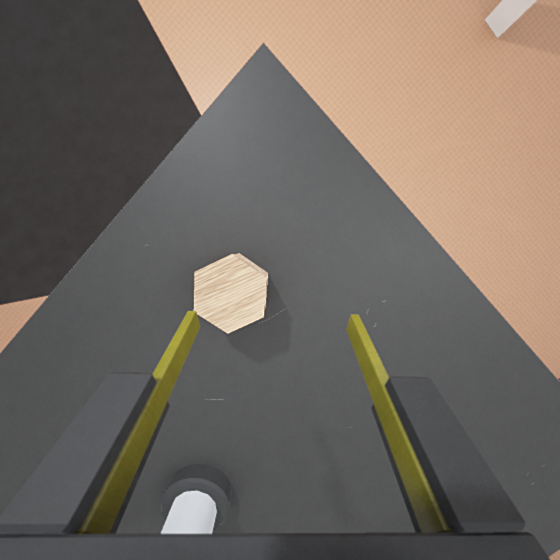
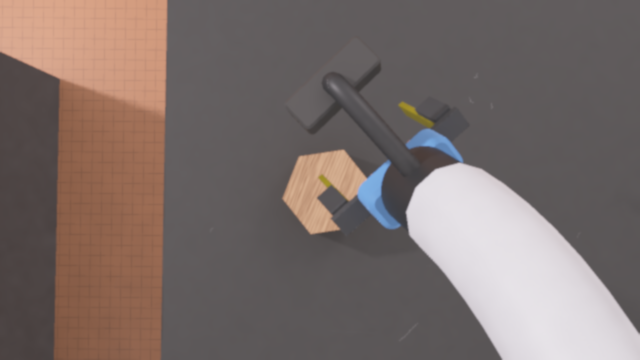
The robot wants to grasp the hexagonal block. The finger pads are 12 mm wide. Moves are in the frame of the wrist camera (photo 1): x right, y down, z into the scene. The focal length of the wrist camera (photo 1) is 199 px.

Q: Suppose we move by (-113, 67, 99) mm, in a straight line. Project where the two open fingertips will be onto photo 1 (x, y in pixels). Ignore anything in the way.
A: (128, 365) and (205, 366)

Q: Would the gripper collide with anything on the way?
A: No.
